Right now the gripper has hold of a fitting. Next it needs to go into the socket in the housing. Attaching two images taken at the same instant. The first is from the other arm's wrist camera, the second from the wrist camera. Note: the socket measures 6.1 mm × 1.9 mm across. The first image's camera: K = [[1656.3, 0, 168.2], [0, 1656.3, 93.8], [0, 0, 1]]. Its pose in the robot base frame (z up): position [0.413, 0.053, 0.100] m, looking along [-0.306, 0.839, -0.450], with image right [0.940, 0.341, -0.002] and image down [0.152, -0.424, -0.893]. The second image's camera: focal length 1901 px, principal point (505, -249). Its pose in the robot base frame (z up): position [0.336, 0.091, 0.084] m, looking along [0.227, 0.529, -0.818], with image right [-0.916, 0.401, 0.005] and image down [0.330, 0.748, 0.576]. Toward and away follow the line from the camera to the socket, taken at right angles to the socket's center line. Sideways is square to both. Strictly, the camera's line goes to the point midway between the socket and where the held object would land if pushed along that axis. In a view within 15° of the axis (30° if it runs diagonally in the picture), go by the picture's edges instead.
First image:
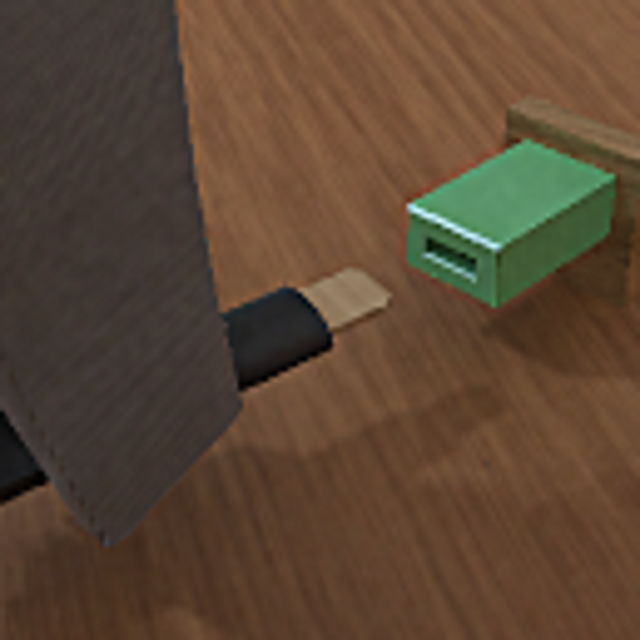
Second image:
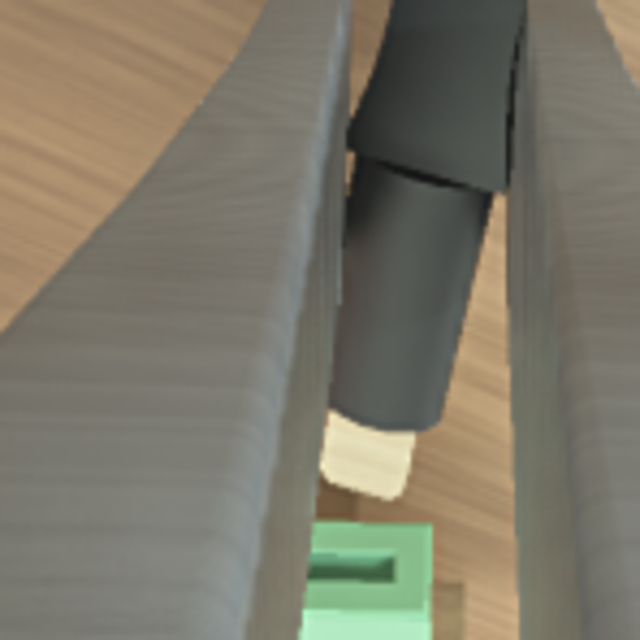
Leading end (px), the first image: (376, 285)
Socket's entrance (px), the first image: (449, 257)
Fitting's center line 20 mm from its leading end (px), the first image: (211, 361)
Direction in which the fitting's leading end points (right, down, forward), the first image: [0.80, -0.27, 0.53]
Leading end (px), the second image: (360, 485)
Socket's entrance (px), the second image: (347, 566)
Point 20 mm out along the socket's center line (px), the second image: (347, 376)
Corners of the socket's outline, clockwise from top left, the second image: (302, 551), (393, 553), (392, 580), (300, 578)
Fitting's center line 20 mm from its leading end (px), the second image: (403, 277)
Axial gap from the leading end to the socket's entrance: 10.2 mm
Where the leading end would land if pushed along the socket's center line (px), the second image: (359, 578)
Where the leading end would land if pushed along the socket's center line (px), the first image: (443, 246)

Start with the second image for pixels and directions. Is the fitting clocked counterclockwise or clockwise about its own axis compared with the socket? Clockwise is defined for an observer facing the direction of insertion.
Clockwise

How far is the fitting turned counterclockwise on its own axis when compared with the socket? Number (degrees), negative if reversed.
-13

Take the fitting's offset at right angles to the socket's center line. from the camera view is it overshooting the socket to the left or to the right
to the right

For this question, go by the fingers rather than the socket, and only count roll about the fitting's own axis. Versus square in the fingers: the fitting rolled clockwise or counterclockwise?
Clockwise

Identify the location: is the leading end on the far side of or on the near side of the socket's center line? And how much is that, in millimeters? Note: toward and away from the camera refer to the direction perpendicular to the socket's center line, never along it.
Near side, 0.9 mm

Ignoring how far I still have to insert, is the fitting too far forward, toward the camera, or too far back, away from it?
It's too far forward.

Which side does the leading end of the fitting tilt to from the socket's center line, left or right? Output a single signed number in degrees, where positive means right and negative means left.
-7

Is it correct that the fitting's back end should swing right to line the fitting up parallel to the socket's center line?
No

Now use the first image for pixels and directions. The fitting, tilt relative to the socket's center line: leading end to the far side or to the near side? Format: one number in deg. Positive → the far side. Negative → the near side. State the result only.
-5

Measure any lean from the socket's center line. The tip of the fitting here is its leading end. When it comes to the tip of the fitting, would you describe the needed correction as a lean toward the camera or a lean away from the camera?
Away
